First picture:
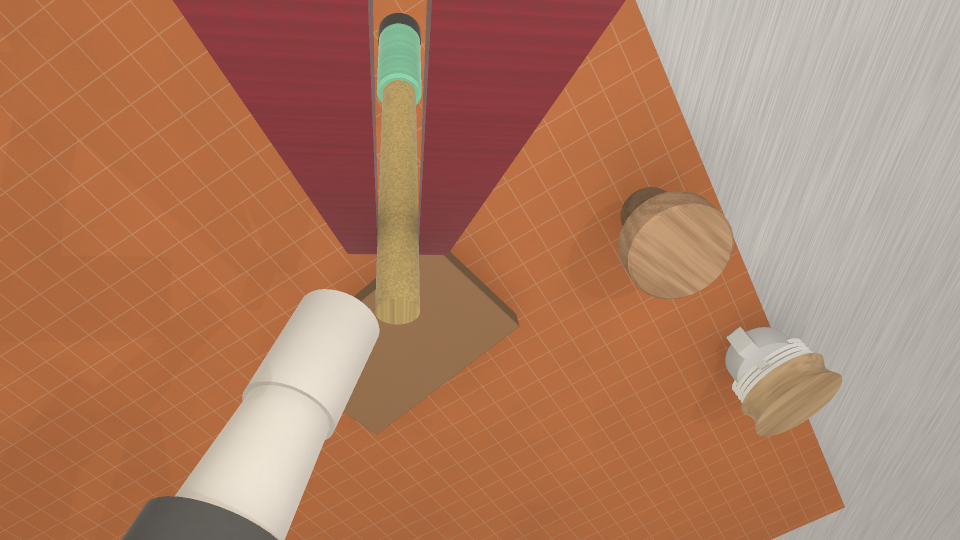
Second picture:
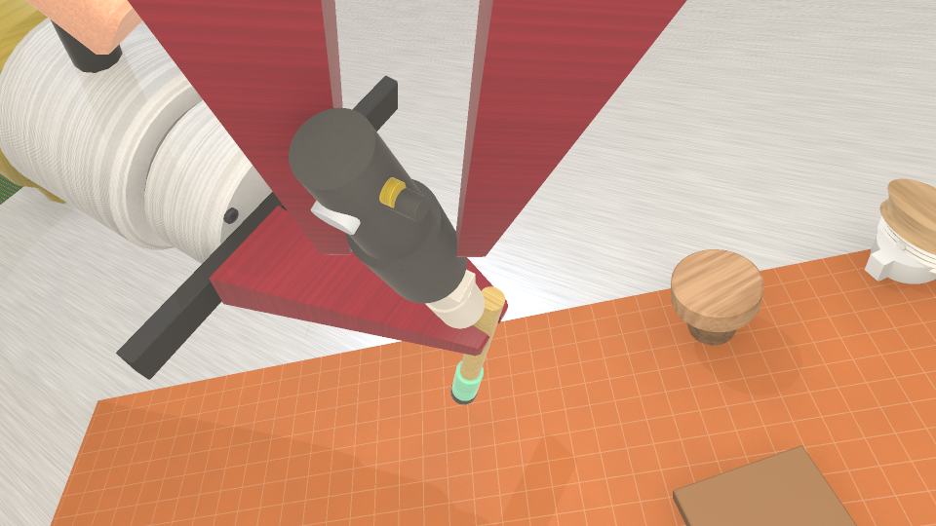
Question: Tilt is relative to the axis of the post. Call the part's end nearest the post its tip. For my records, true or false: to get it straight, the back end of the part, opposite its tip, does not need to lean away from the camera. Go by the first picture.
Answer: False

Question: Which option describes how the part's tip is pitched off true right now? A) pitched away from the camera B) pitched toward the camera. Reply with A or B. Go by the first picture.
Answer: A

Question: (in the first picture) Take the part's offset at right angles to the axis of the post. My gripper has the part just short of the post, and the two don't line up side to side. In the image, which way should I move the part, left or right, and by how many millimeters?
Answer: Right, 9 mm

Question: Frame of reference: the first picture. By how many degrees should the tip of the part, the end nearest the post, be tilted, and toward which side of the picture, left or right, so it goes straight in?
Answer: 18° to the left

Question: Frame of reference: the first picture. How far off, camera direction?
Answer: 5 mm too close to the camera.

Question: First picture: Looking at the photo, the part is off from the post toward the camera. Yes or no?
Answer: Yes
